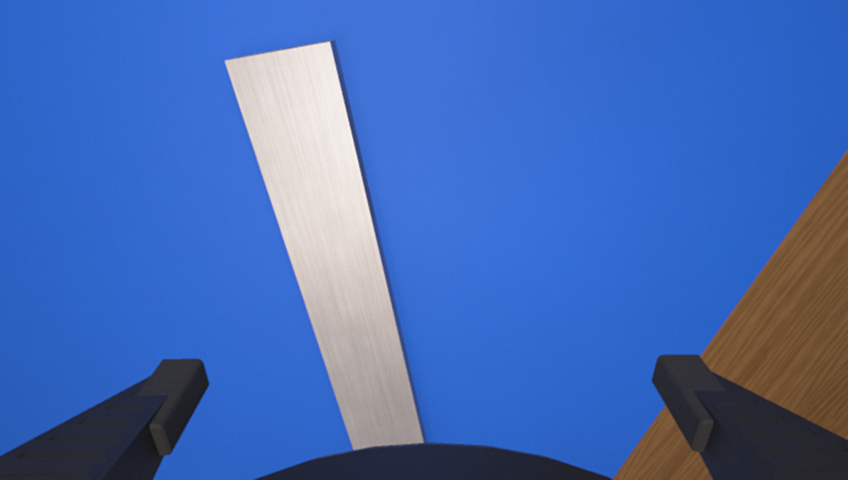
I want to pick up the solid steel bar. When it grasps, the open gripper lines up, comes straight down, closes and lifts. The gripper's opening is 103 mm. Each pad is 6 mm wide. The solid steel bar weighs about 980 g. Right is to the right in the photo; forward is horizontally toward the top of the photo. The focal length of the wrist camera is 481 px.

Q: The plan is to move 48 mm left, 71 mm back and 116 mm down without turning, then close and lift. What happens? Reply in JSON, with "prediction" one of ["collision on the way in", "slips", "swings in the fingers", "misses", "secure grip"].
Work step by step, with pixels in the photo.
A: Open fingertips: [233, 319] and [433, 317]
Their height above the table: 6 mm
Way in: clear.
The fingers overlap it by 6 mm from their tips.
Width at the pads: 42 mm
Once gripped, the pads press on it about 5° from head-on.
Weight: about 980 g
Center of mass: [353, 311], 4 mm horizontally from the middle of where it's gripped
The pads can hold that.
Answer: {"prediction": "secure grip"}

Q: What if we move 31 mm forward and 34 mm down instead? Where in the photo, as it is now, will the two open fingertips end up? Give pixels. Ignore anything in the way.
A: [235, 194] and [624, 189]

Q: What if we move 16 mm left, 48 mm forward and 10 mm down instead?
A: [102, 157] and [606, 151]
